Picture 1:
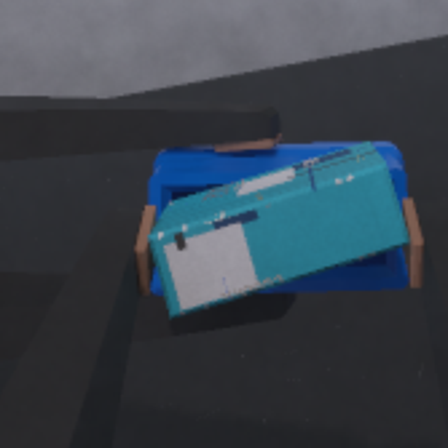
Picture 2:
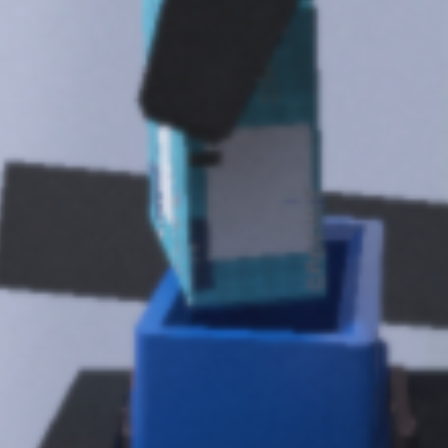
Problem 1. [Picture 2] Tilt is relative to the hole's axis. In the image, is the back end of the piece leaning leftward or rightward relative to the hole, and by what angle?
Leftward, 3.2°
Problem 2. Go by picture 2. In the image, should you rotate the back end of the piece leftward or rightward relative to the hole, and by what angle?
Rightward, 3.2°
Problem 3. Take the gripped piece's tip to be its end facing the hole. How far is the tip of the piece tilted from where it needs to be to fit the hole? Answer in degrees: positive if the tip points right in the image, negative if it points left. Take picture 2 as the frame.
+3.2°
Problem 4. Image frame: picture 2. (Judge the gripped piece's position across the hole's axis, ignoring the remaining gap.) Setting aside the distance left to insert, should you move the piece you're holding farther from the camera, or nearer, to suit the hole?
Nearer
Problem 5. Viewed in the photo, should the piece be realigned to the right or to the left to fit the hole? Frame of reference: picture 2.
Right
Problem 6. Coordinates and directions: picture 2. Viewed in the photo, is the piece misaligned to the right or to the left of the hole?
Left
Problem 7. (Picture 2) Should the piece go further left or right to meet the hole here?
right
